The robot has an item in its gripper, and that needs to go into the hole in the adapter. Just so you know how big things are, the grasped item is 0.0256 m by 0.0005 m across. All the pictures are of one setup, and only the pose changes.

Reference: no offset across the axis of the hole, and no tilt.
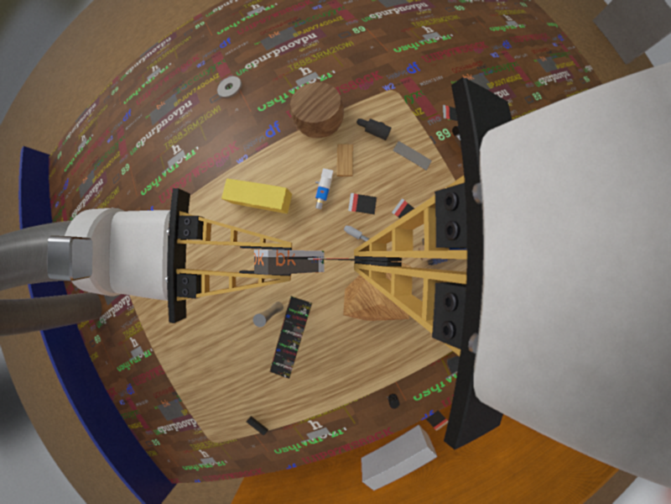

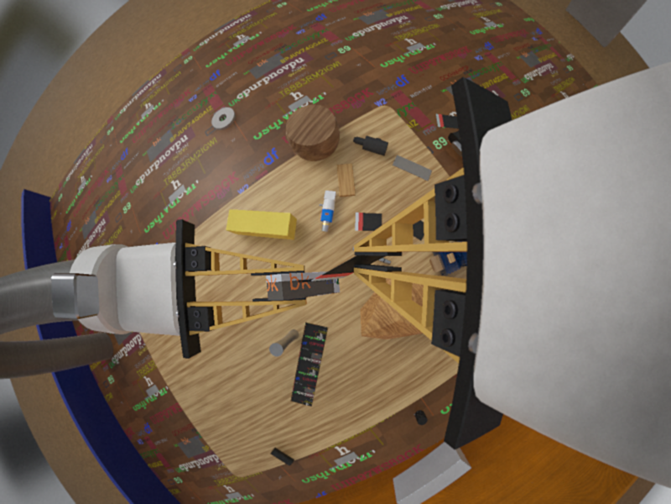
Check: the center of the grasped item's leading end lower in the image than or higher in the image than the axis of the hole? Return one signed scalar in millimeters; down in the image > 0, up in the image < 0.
0
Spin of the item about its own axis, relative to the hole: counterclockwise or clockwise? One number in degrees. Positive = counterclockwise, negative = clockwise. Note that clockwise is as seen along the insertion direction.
0
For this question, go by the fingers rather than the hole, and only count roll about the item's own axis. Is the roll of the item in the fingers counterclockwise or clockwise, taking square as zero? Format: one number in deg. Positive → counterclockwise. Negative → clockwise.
1

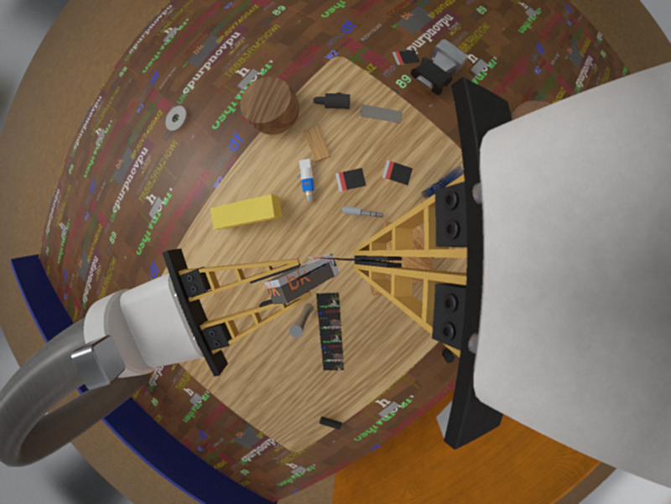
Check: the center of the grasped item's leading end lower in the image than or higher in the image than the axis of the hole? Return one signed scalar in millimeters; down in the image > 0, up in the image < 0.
-6
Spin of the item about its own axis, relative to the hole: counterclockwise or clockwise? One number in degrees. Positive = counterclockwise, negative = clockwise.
-23
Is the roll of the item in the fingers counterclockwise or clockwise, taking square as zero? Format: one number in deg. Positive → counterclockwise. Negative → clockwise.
-4
